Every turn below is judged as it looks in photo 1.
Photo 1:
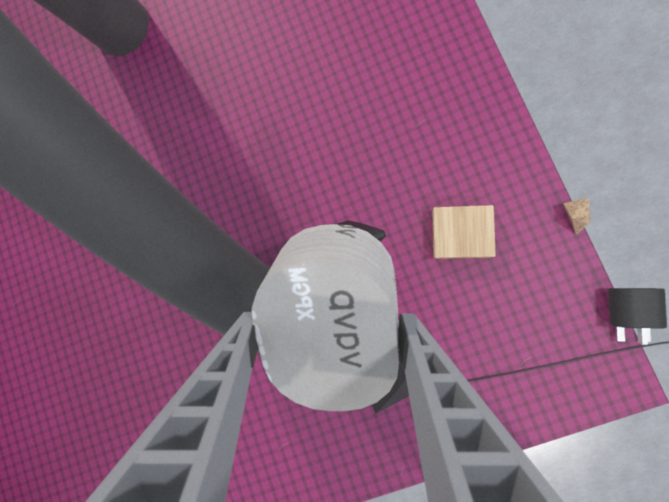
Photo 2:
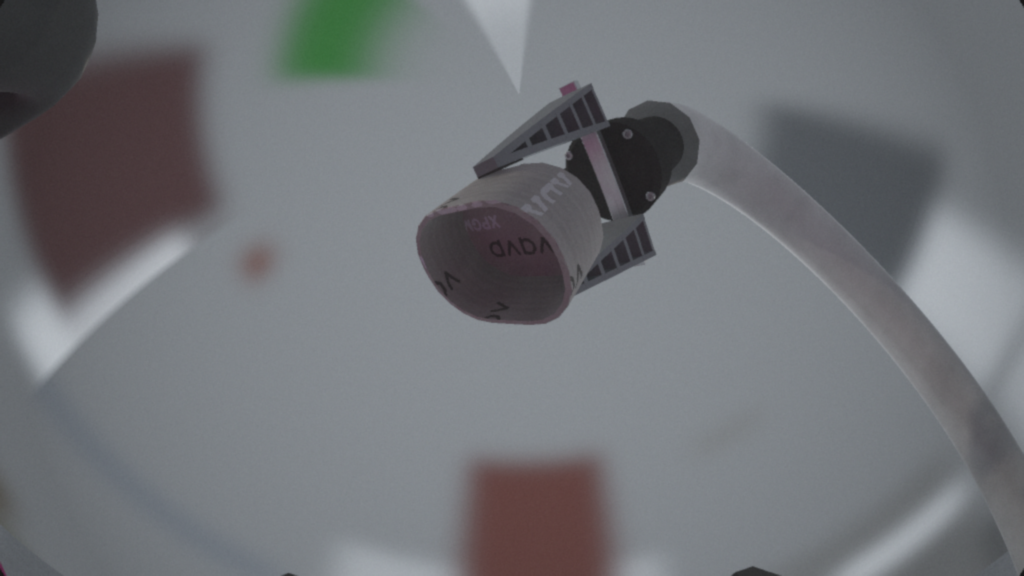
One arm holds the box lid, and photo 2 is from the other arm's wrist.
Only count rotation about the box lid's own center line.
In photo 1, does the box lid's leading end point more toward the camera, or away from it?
Away
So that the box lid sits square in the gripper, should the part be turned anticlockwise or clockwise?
Clockwise
